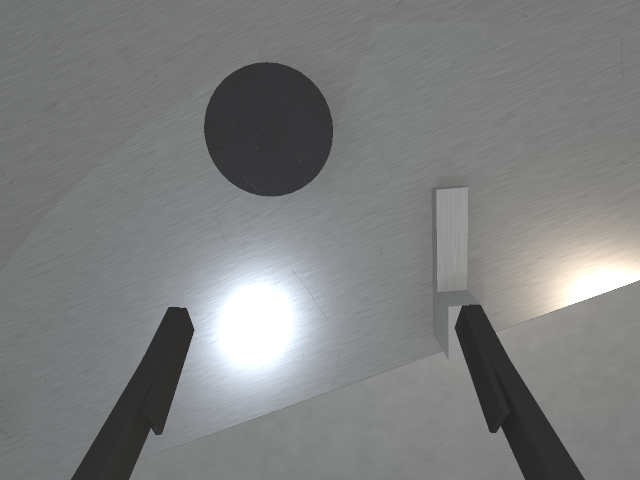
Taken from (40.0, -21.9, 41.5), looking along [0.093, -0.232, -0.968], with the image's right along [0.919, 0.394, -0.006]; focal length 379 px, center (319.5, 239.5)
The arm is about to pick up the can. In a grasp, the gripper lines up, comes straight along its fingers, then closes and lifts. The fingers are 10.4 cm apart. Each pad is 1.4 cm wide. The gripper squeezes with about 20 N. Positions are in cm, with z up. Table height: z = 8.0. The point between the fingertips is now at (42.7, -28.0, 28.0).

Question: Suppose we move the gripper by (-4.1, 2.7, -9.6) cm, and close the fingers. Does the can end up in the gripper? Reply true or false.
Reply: false

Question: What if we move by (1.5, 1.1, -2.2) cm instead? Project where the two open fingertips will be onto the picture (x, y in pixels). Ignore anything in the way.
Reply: (248, 287) and (482, 285)

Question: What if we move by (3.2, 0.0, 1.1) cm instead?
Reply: (264, 363) and (545, 361)

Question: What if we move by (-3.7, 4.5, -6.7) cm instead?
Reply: (194, 163) and (392, 161)

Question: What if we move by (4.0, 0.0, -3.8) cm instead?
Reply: (292, 312) and (502, 311)

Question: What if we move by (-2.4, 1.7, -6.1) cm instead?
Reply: (196, 224) and (392, 222)

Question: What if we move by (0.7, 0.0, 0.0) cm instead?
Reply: (208, 325) and (474, 323)

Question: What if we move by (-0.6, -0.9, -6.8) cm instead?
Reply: (215, 273) and (398, 272)

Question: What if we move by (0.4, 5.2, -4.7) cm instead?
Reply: (266, 187) and (483, 184)
